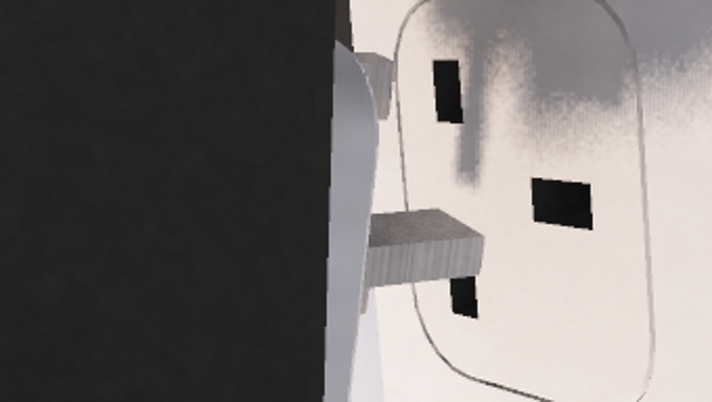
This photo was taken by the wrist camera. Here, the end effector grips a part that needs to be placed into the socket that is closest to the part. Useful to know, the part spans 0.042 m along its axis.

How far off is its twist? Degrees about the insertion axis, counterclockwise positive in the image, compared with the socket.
-14
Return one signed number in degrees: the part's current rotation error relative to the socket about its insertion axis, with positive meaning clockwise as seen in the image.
14
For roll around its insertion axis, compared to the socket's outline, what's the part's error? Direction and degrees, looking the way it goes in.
Clockwise 14°
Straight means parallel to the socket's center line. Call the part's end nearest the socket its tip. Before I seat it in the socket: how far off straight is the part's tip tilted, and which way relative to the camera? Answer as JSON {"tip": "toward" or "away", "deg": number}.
{"tip": "toward", "deg": 3}
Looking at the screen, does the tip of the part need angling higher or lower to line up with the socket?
Higher
